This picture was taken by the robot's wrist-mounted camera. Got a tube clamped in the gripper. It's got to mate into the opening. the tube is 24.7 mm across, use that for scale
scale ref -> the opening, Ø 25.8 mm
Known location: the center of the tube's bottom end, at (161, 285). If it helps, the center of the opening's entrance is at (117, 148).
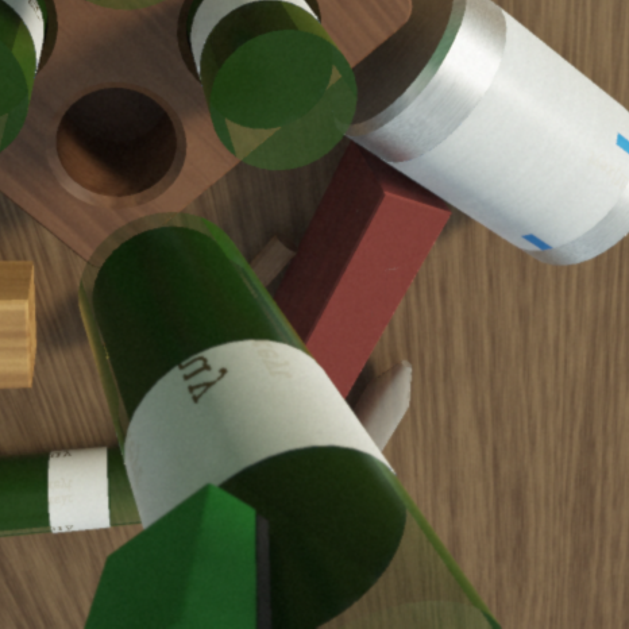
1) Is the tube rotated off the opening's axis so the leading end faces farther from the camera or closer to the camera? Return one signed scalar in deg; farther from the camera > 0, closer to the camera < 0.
4
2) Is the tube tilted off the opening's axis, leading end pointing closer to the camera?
No
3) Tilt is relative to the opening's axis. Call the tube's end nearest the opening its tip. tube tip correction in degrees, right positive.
10
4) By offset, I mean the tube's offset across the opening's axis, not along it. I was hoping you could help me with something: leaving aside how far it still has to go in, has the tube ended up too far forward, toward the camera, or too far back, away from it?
forward
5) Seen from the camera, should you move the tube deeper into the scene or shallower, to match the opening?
Deeper
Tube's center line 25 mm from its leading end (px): (208, 382)
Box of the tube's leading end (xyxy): [86, 217, 232, 349]
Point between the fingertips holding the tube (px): (320, 615)
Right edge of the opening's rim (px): (177, 145)
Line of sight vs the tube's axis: 32 deg
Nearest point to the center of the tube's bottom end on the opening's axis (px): (121, 322)
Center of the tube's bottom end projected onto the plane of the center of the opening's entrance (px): (145, 119)
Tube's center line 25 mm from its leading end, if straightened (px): (172, 399)
